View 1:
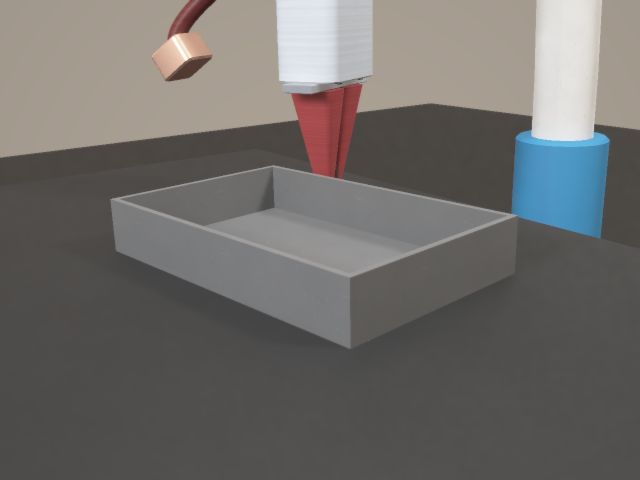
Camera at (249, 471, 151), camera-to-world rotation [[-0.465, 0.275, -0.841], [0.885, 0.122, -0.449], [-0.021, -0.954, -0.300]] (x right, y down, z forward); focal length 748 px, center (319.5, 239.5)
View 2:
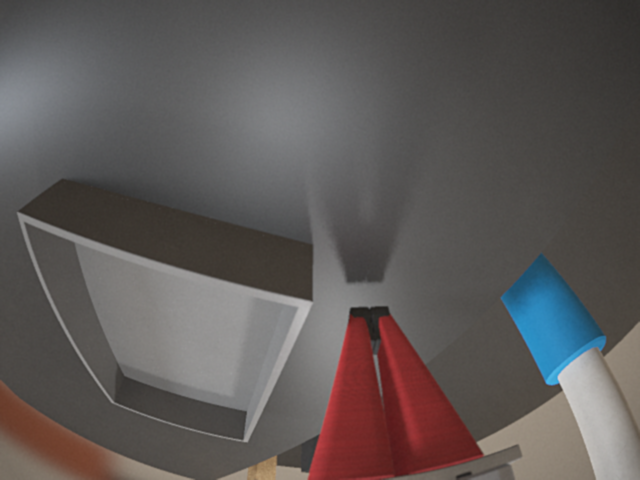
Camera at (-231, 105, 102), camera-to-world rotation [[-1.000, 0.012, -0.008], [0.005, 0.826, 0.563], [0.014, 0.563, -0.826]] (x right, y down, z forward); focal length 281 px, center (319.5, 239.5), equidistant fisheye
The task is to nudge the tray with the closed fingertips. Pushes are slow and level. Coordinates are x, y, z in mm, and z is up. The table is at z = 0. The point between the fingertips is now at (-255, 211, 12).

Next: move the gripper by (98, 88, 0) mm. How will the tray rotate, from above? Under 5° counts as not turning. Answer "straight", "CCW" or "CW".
CW
